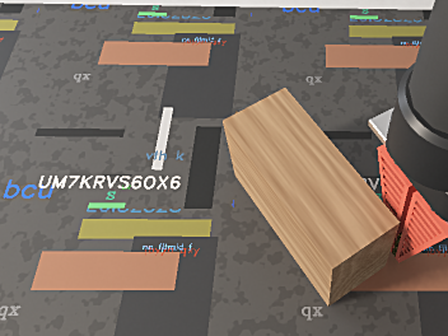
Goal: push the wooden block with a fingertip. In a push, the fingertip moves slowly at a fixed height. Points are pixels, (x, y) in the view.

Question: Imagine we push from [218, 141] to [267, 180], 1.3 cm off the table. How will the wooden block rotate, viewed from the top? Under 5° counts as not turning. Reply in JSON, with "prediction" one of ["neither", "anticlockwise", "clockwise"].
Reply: {"prediction": "neither"}
